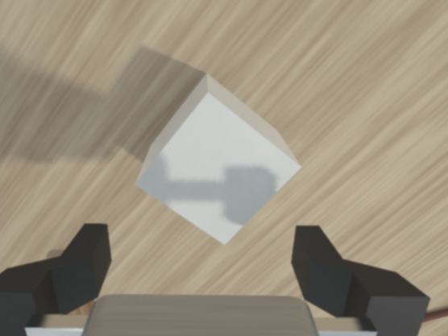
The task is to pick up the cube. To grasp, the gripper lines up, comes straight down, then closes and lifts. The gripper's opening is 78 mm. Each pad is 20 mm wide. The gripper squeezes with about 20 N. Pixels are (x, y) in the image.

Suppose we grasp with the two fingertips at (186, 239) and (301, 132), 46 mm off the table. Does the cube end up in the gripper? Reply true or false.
true
